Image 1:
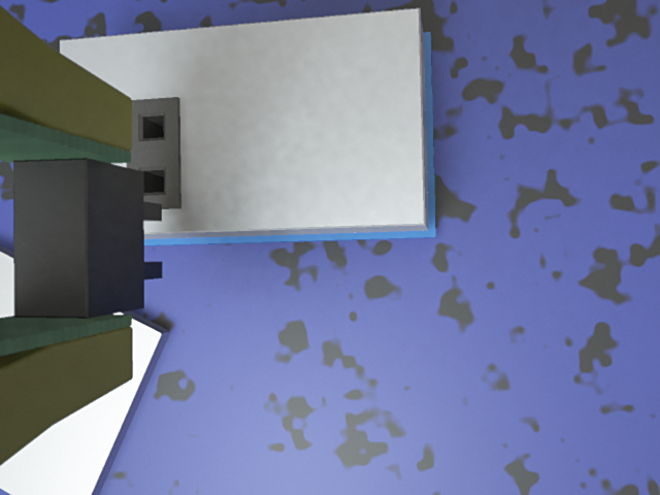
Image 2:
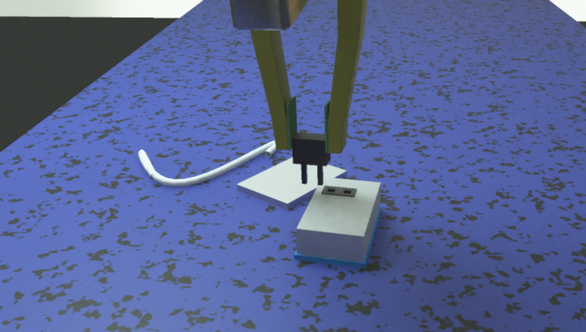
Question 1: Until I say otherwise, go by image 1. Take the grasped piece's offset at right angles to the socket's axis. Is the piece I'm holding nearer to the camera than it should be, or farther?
It's nearer than it should be.
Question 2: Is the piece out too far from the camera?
No
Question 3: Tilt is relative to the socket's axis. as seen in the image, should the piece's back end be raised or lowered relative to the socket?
it should be raised.
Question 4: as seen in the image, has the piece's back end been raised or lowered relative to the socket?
it's been lowered.
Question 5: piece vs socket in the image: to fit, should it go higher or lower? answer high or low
high
